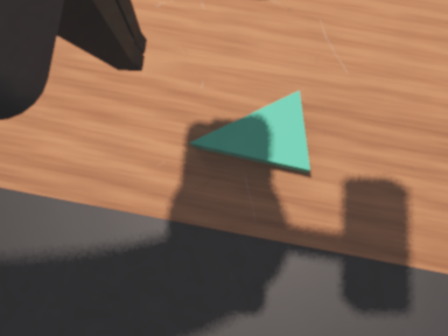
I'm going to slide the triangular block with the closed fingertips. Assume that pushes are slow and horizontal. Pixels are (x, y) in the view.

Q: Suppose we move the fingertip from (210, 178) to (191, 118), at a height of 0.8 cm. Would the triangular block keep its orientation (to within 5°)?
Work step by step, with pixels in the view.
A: In the view, it goes mostly up.
The center of mass is at (267, 136).
The push's line passes left of the center of mass.
Pushing up, left of the center of mass, turns it clockwise.
Answer: No
